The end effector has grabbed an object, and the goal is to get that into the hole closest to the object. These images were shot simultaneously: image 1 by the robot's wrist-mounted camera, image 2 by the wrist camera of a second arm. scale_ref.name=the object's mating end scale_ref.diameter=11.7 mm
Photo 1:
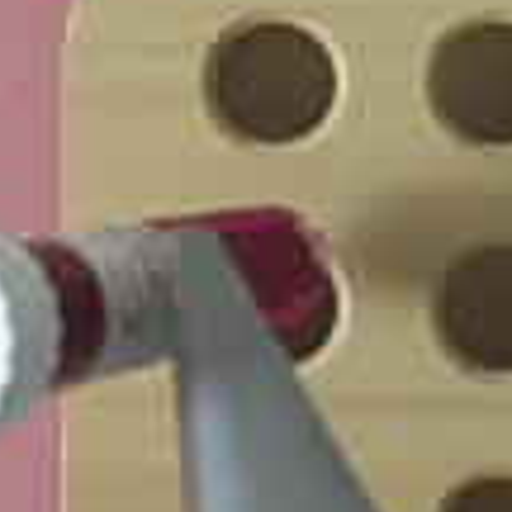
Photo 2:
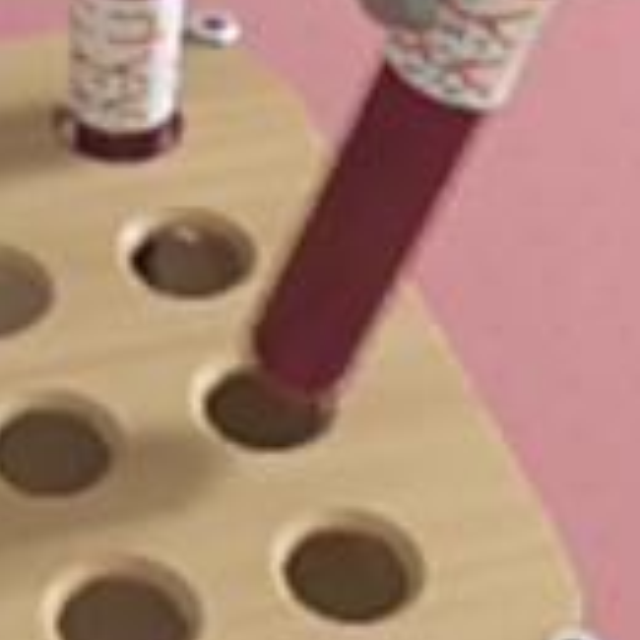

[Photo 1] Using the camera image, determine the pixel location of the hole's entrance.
x=276, y=306

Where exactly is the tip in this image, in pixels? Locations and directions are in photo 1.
x=273, y=265

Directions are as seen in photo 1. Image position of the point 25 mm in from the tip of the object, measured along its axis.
x=178, y=284

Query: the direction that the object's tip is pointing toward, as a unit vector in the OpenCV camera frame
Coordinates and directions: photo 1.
[0.43, 0.08, 0.90]

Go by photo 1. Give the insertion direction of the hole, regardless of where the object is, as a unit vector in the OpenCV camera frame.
[0.13, 0.10, 0.99]

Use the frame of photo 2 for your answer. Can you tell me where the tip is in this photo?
x=291, y=366

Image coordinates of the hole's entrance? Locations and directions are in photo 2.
x=264, y=399

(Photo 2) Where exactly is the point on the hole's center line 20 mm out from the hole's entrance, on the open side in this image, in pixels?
x=284, y=250

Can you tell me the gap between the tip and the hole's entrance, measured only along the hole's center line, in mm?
9.1

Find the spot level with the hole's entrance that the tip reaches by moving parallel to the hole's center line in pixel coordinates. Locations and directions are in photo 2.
x=281, y=432

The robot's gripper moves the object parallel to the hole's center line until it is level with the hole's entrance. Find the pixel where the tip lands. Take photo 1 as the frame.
x=275, y=259

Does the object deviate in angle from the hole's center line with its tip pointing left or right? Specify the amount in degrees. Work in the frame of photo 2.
15° left

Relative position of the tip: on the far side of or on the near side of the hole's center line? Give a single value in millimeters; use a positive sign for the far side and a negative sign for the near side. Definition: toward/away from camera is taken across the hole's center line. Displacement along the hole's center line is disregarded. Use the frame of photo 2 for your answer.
-4.2

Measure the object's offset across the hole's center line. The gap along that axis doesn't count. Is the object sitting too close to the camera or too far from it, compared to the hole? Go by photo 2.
Too close

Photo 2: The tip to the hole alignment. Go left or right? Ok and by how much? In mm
2.2 mm left

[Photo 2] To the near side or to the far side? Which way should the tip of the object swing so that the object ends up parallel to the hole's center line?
far side

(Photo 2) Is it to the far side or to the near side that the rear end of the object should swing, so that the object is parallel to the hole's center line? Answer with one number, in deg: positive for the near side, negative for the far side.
9
